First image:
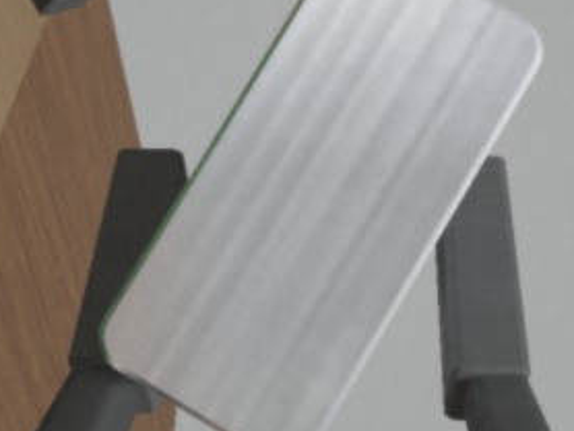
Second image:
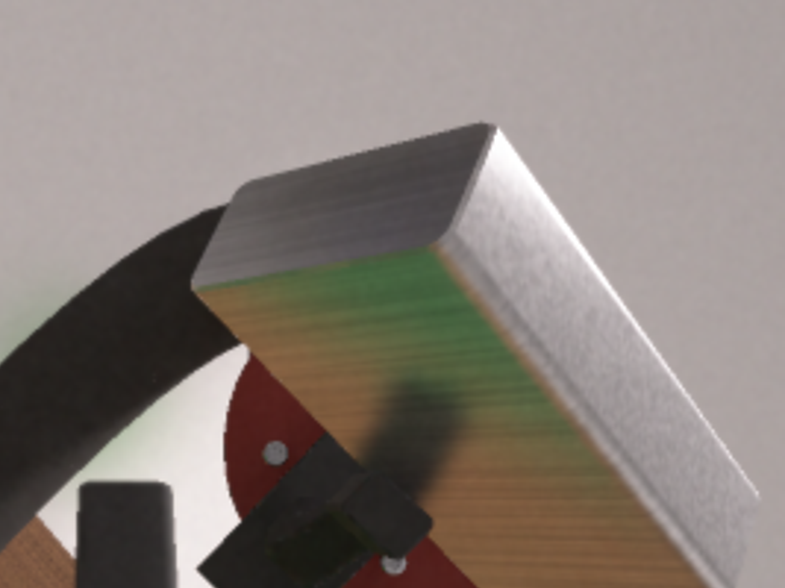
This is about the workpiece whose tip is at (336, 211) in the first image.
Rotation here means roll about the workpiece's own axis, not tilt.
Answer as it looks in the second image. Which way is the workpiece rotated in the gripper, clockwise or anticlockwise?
anticlockwise
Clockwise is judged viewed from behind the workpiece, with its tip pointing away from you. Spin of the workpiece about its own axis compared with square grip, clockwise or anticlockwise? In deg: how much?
clockwise, 30°
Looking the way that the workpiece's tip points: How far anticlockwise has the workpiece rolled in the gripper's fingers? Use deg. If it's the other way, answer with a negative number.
-30
